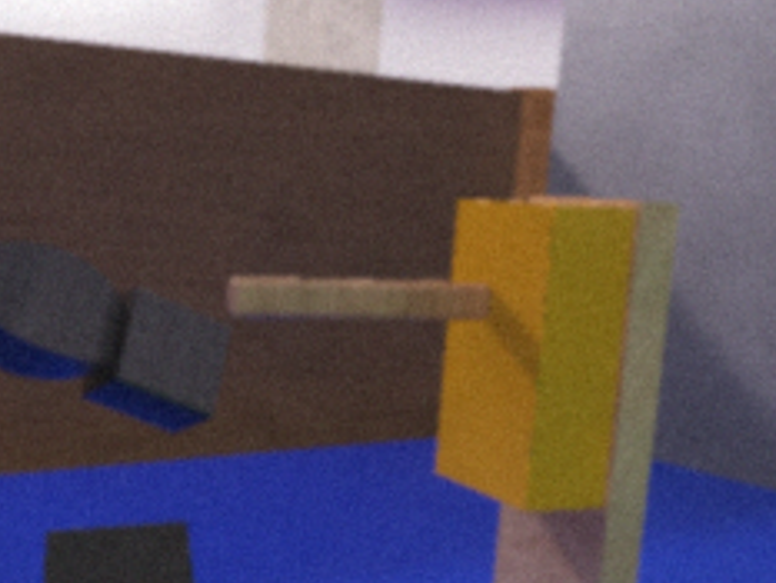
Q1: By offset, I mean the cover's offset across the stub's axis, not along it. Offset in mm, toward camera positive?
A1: 22.2 mm
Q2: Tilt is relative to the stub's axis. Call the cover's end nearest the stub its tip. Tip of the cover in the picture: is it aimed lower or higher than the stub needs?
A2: lower
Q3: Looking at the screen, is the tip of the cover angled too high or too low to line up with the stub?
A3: Too low
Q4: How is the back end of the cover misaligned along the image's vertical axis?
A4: Tilted up
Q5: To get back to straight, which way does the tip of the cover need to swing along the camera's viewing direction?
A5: Toward the camera
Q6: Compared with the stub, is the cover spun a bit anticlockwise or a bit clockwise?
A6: anticlockwise
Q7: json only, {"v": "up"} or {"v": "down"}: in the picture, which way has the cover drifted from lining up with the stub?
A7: {"v": "down"}
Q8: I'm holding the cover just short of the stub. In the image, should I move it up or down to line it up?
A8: up
